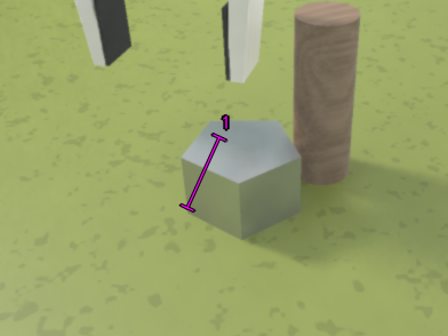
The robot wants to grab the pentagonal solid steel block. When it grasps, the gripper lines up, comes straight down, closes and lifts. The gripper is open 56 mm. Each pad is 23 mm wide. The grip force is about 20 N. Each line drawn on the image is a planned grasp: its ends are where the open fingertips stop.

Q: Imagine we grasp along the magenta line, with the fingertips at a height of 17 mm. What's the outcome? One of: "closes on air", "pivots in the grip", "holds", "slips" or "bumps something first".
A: holds
